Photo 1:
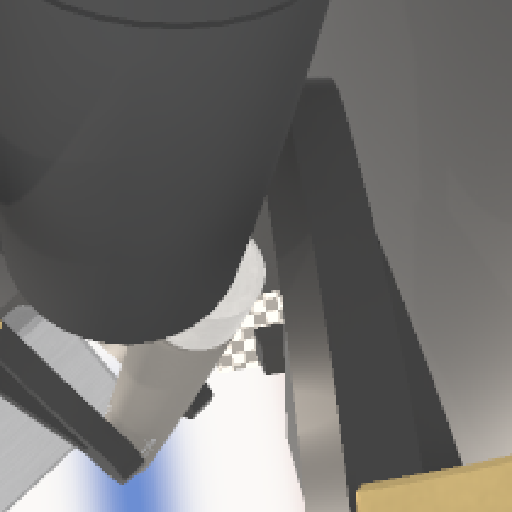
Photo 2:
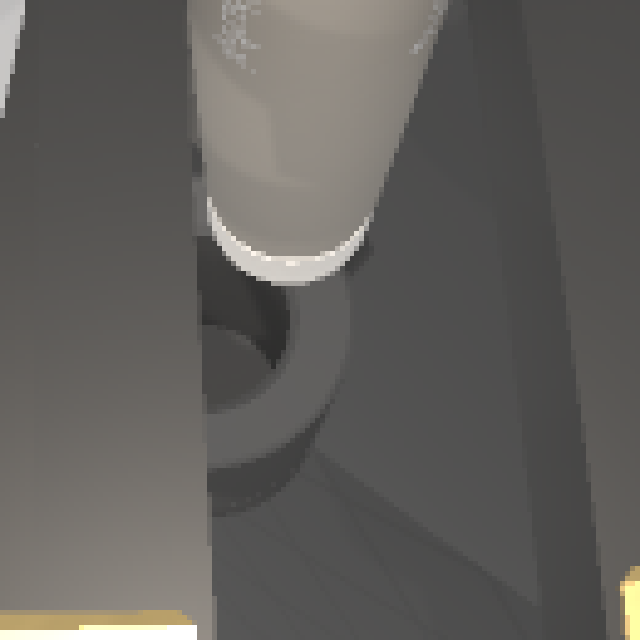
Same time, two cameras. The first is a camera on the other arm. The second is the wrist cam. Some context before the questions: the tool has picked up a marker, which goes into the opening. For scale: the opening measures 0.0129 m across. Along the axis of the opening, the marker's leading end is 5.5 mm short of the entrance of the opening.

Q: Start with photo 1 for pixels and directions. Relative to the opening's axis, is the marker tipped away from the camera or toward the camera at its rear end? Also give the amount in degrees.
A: away, 1°
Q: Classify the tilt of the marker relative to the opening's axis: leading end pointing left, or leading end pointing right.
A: right
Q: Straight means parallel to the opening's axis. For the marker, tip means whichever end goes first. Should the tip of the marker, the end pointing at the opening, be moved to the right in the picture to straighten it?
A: No
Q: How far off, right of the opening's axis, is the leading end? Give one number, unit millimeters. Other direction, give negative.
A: 9
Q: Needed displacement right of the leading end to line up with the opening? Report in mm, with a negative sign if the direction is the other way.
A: -9
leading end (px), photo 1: [213, 263]
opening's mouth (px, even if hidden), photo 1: [122, 235]
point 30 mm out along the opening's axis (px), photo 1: [108, 354]
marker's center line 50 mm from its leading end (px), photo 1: [146, 405]
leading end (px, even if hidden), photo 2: [289, 208]
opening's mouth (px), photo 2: [200, 318]
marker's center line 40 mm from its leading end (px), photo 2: [310, 32]
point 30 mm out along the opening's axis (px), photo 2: [191, 216]
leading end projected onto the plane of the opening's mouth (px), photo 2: [286, 226]
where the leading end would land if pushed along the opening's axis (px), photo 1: [222, 235]
